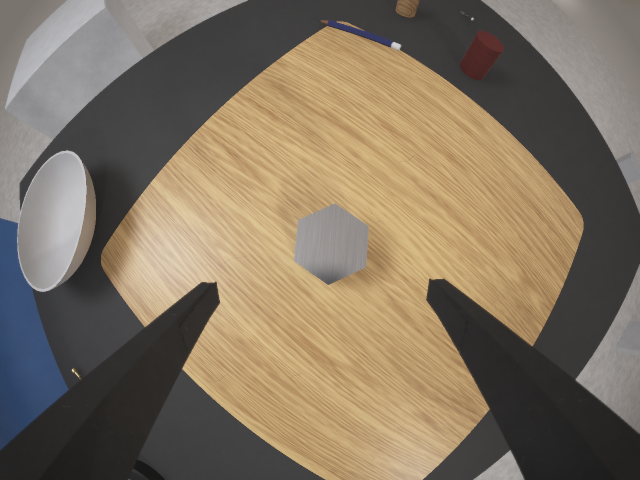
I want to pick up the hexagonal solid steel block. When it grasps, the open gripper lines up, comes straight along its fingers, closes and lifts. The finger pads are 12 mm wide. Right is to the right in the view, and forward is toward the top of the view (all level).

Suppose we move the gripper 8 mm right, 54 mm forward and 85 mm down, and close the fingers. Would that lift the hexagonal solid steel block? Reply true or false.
true
